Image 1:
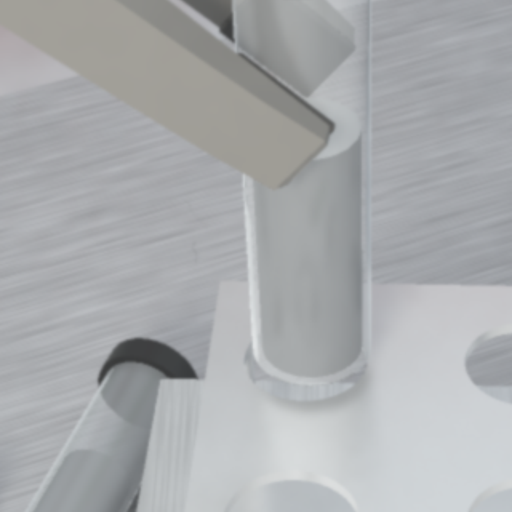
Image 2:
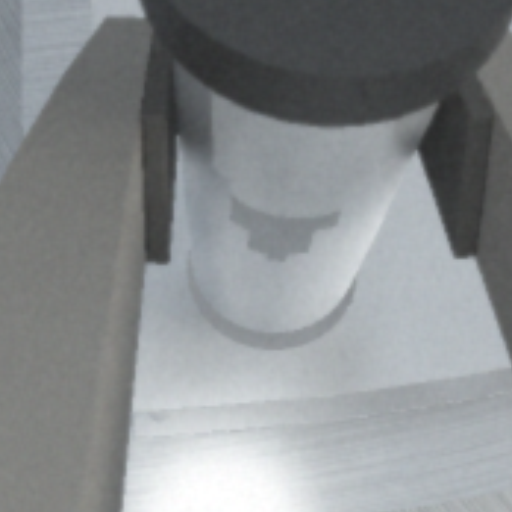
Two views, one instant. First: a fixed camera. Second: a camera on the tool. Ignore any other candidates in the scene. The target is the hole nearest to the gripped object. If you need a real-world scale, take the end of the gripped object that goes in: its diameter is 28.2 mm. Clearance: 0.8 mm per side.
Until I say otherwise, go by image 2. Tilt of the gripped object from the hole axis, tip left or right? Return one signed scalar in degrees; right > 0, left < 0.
0

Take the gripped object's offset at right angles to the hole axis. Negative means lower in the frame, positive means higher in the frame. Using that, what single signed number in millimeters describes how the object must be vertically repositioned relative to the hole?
-1.6 mm

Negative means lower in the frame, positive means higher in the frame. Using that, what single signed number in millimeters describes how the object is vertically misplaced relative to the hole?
+1.6 mm
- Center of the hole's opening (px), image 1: [306, 358]
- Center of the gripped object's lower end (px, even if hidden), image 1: [312, 349]
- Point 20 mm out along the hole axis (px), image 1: [303, 294]
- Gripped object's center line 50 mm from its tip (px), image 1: [307, 178]
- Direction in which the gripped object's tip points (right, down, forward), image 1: [0.04, 0.75, 0.66]
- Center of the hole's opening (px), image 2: [272, 268]
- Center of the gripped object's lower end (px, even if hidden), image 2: [273, 255]
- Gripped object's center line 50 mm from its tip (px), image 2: [291, 159]
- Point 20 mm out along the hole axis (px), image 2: [278, 238]
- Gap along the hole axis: 3.1 mm
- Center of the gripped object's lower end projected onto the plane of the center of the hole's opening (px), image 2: [272, 259]
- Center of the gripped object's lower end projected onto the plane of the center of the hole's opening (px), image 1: [312, 359]
